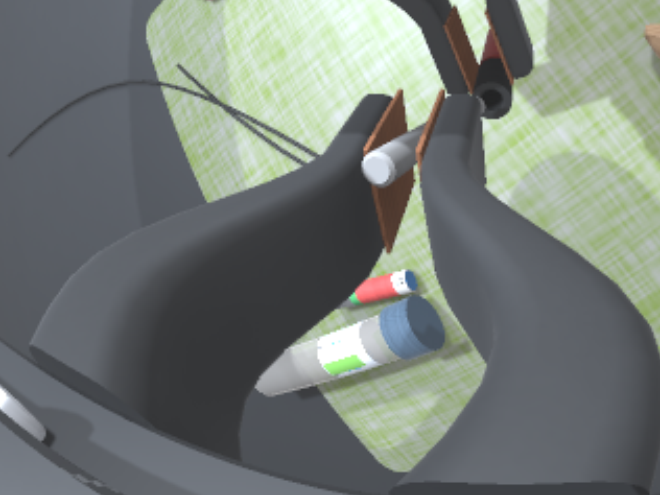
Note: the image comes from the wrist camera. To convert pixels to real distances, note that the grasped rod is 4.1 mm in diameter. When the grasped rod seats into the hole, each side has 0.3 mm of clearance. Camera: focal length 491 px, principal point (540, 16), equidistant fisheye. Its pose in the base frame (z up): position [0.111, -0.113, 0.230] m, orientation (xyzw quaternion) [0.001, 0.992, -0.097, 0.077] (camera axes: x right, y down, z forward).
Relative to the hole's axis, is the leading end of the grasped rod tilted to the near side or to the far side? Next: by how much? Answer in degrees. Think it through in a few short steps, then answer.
Leading end at (475, 106)
30 mm back along its center line: (427, 137)
If it were straight, that would be at (457, 193)
The difference has a component of 43.7 px to the near side
At about 5.7 px/mm, that's 43.7 / 5.7 = 7.7 mm
Its rear end leans asin(7.7 / 30) = 15° that way, so its leading end points to the far side
So: Far side, 15°
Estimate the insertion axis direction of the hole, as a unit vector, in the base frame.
[0.17, -0.44, -0.88]
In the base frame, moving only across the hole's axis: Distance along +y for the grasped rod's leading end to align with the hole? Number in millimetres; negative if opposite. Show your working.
Move right ≈ 3.0 mm, along [-0.95, 0.16, -0.26]
Move to the far side ≈ 0.1 mm, along [0.26, 0.88, -0.39]
y: 3.0 × 0.16 + 0.1 × 0.88 = 0.6 mm
So: 0.6
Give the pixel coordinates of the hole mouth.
(491, 101)
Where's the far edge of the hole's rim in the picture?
(489, 111)
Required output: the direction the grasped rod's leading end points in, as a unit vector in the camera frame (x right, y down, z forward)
[0.10, 0.03, 0.99]
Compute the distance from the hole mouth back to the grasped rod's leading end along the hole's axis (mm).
3.8 mm
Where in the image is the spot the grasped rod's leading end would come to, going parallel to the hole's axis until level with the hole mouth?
(477, 98)
